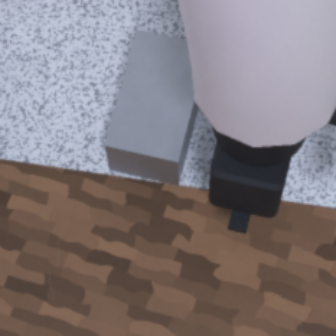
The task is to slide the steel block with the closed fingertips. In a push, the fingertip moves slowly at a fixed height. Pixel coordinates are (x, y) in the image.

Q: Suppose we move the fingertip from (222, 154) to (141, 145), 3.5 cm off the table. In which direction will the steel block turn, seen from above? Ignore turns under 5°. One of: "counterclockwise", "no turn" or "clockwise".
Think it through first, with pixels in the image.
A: In the image, it goes mostly left.
The center of mass is at (158, 108). Projected to the push's height, it's at (157, 100).
The push's line passes below the center of mass.
Pushing left, below the center of mass, turns it clockwise.
Answer: clockwise
